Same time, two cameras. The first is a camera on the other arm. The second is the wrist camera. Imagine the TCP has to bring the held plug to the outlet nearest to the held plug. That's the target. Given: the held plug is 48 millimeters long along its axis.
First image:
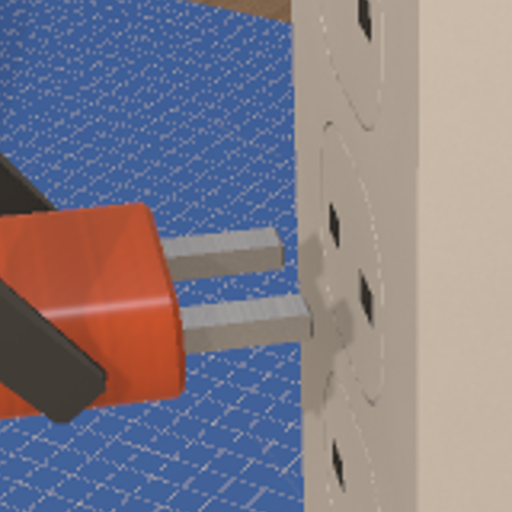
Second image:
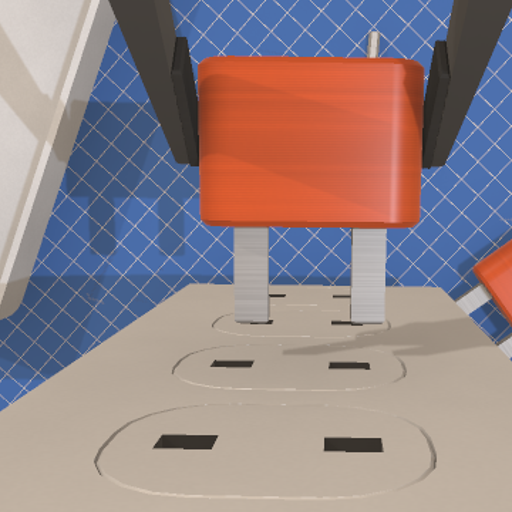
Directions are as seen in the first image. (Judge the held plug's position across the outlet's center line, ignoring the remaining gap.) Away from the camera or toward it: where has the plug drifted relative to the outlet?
Away from it
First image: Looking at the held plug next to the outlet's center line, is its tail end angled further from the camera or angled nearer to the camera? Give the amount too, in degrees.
0°
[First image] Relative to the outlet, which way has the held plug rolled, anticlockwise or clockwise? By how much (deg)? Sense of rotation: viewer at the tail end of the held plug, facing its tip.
Anticlockwise, 2°
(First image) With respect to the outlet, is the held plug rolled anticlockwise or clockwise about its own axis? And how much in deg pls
Anticlockwise, 2°
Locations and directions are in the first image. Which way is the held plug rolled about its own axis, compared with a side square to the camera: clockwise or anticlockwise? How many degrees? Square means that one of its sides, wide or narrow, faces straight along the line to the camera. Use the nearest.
Clockwise, 28°
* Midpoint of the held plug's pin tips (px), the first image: (294, 280)
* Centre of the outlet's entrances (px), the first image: (349, 261)
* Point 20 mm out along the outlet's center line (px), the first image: (210, 276)
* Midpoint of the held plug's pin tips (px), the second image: (309, 322)
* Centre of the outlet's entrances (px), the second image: (290, 364)
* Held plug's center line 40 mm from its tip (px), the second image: (311, 106)
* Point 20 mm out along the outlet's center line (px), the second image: (291, 258)
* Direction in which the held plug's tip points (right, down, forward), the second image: [-0.01, 0.99, 0.17]
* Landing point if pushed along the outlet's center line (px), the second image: (309, 359)
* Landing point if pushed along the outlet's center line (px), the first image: (345, 275)
